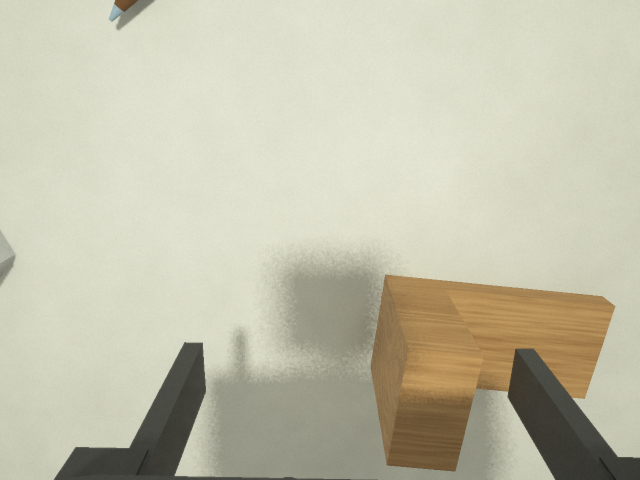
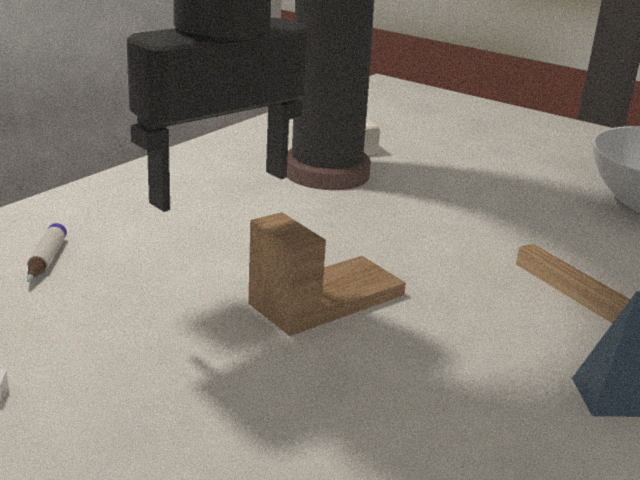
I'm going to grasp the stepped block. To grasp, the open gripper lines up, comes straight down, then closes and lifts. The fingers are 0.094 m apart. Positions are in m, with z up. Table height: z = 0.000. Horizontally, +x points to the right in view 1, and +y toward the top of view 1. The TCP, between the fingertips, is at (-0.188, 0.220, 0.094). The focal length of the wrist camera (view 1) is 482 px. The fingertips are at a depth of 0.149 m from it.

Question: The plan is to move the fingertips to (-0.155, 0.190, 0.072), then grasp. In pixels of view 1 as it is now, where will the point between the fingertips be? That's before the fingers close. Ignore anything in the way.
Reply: (441, 403)

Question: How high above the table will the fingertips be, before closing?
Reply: 0.072 m

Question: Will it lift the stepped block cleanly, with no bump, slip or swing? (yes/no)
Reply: no

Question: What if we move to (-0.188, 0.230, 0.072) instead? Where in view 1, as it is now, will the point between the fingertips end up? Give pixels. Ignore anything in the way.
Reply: (353, 306)

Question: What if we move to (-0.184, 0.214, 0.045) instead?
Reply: (360, 310)

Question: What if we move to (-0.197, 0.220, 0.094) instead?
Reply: (329, 365)
